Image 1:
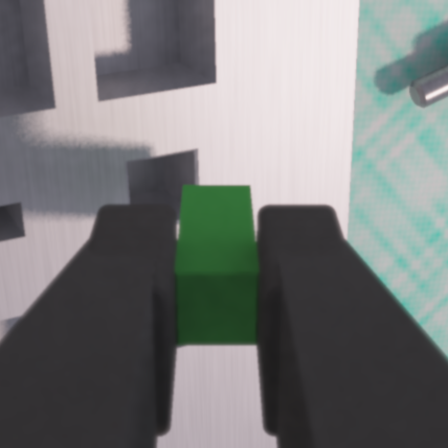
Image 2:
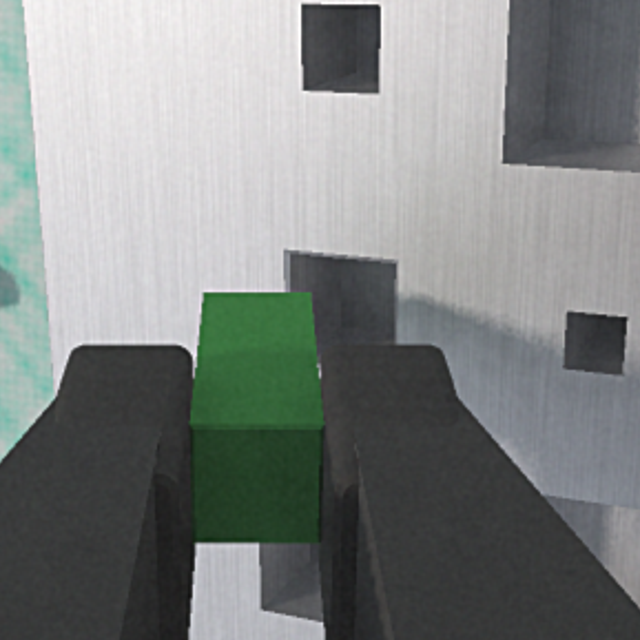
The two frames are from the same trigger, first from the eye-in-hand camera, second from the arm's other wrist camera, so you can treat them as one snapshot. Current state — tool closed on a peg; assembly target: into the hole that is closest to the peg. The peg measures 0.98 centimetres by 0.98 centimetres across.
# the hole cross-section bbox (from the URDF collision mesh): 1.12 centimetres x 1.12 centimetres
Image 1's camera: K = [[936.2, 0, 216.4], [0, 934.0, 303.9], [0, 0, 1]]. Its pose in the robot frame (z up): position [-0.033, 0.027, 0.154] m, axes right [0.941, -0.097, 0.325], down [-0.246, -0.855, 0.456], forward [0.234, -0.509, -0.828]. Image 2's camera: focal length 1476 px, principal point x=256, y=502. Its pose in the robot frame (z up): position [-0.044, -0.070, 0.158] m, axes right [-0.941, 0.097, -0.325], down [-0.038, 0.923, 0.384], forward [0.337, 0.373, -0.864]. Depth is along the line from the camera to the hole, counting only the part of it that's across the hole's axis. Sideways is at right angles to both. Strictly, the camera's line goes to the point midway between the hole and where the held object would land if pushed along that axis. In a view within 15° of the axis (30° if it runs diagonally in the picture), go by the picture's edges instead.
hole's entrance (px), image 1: x=164, y=191
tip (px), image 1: x=216, y=215
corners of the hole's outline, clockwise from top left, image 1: x=128, y=163, x=195, y=151, x=197, y=217, x=133, y=231
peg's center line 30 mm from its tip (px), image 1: x=216, y=306
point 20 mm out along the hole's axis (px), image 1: x=219, y=239
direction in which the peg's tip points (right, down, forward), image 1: [0.00, -0.44, 0.90]
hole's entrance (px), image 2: x=340, y=315
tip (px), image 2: x=256, y=341
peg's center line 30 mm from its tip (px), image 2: x=256, y=480
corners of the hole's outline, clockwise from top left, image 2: x=287, y=254, x=394, y=264, x=392, y=375, x=289, y=362
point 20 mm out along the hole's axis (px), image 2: x=252, y=375
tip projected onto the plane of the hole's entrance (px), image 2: x=308, y=308
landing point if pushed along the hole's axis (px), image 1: x=184, y=189
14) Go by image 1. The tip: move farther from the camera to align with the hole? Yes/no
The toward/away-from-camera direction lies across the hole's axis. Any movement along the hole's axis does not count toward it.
no
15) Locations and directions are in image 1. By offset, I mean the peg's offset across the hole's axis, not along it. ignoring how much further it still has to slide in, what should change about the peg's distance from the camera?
make it closer
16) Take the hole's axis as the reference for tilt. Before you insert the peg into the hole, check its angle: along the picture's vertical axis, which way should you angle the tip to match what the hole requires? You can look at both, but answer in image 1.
Down
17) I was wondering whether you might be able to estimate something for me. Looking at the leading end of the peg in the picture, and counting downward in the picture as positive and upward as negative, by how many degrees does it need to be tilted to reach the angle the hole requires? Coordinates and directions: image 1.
+16°
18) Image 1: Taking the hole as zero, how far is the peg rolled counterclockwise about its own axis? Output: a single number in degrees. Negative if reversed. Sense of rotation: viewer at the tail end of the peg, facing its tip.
-2
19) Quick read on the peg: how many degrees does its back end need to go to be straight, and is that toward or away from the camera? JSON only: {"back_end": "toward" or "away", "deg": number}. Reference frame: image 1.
{"back_end": "away", "deg": 20}
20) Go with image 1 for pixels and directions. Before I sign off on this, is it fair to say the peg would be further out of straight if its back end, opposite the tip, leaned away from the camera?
No
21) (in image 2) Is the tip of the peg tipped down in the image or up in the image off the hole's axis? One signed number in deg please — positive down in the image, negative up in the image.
-2
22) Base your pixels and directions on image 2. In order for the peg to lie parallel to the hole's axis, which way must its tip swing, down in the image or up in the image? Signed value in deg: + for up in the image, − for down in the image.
-2
